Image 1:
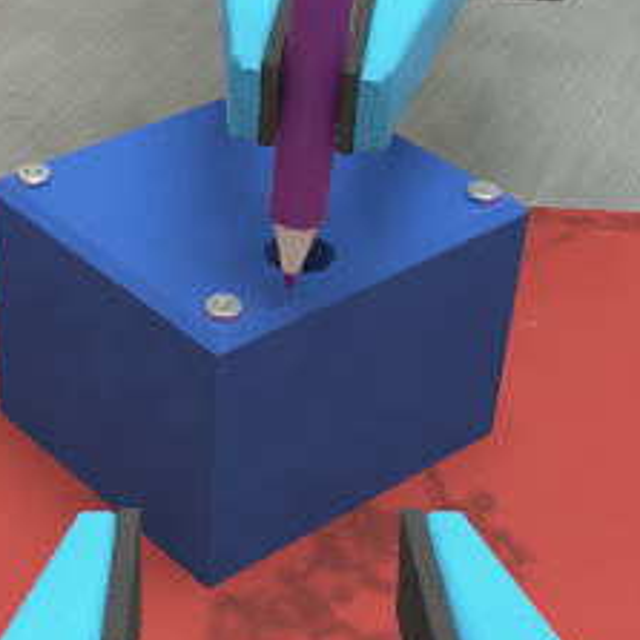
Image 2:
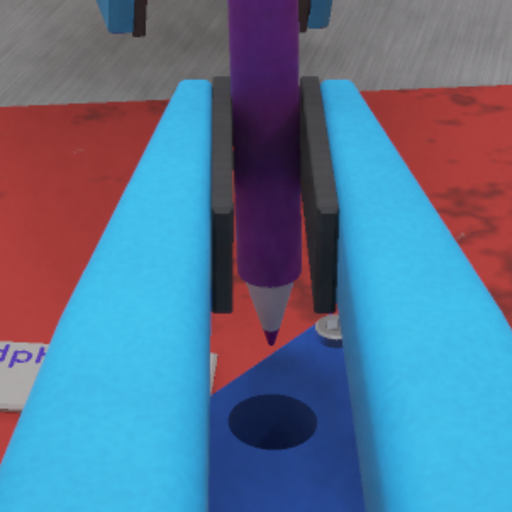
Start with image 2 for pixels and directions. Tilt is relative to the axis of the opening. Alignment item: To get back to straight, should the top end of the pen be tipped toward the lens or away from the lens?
The top end should be tipped 3° away from the lens.
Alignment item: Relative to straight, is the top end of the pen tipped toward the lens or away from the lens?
The top end is tipped 3° toward the lens.
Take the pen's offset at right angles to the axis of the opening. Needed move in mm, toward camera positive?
12.7 mm
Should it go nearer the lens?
Yes
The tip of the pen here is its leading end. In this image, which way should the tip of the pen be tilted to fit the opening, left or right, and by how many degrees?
Left, 2 degrees
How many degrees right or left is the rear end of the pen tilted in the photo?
2° left.
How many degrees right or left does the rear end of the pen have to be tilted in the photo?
2° right.
